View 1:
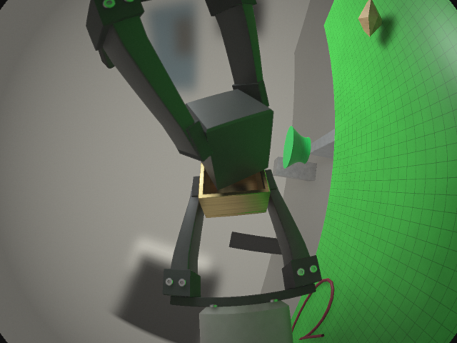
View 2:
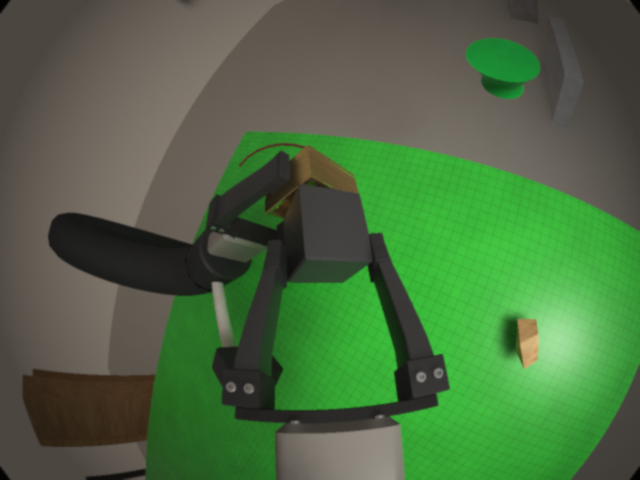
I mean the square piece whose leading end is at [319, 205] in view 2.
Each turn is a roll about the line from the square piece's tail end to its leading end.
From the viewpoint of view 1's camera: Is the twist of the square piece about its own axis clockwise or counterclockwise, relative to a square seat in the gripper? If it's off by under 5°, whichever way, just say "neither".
Clockwise
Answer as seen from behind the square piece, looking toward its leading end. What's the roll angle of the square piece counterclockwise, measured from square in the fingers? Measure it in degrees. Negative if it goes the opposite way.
-23
